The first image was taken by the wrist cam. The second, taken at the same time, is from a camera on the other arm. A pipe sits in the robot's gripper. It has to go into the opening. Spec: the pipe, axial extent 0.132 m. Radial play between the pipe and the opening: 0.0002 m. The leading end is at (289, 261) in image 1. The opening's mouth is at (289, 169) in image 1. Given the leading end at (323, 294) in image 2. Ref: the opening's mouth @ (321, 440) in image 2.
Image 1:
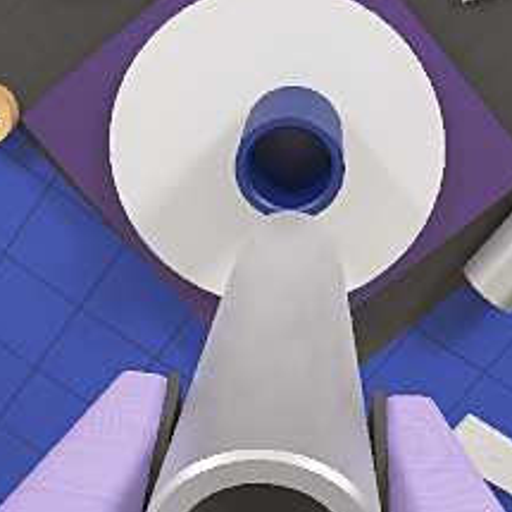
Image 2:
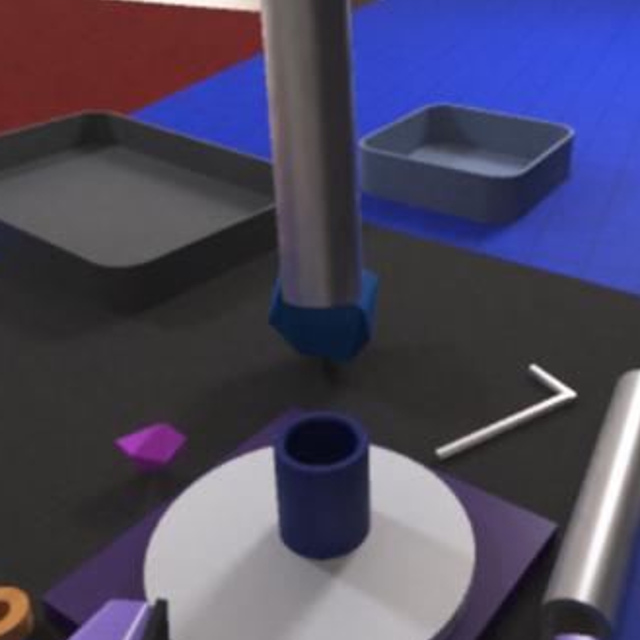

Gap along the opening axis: 54.5 mm
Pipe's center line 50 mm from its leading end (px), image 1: (283, 323)
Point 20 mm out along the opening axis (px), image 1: (286, 194)
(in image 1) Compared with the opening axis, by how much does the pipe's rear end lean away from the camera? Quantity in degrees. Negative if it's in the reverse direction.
-11
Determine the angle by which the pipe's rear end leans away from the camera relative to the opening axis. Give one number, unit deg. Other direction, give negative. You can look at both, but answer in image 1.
-11
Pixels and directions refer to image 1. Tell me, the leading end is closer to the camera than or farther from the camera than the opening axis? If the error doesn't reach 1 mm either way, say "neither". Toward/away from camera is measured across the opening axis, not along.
Farther
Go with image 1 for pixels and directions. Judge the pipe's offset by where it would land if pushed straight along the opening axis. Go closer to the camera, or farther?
Closer.
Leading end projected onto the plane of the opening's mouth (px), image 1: (296, 182)
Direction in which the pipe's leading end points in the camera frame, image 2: [0.03, 0.96, 0.28]
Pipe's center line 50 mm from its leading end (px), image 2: (312, 117)
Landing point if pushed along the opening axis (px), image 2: (329, 446)
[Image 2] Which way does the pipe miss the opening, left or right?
right
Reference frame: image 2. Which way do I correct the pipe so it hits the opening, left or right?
left
